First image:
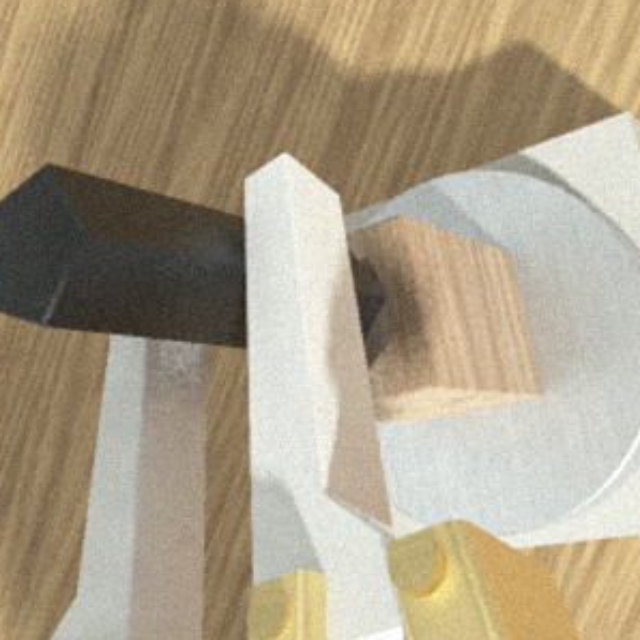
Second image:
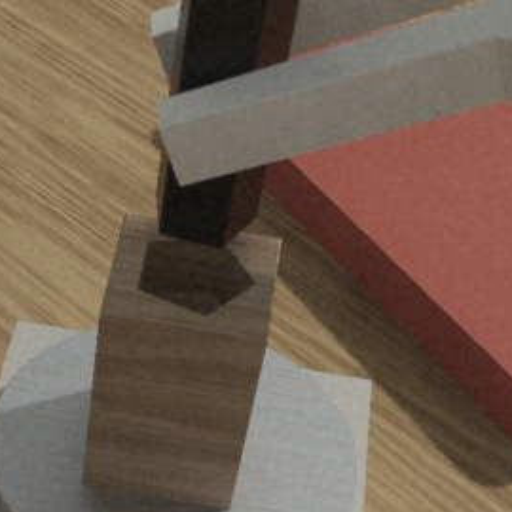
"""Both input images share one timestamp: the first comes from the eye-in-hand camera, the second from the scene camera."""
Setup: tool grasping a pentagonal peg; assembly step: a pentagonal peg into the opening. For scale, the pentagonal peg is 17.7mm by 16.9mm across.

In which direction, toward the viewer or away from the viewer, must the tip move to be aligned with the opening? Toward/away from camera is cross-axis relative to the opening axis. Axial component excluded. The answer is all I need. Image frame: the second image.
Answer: toward

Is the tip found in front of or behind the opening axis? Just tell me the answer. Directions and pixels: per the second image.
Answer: behind
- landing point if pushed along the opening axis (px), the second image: [194, 257]

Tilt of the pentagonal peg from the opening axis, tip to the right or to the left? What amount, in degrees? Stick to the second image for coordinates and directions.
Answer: 0 degrees
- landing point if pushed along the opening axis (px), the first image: [366, 310]
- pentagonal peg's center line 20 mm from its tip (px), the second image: [217, 117]
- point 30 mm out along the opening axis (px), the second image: [217, 127]
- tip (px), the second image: [201, 216]

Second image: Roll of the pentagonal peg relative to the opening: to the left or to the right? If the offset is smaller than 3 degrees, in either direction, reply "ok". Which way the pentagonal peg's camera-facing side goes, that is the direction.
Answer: right
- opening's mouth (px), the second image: [193, 273]
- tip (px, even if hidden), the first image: [336, 305]
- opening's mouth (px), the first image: [344, 319]
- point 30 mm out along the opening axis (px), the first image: [229, 299]

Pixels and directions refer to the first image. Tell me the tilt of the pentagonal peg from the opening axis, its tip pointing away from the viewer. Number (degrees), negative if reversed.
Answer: 0

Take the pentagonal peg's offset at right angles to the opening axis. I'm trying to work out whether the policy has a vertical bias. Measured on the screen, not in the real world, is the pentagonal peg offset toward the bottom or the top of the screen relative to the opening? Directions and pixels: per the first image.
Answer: Top

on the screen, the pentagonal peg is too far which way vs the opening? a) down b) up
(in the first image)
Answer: b
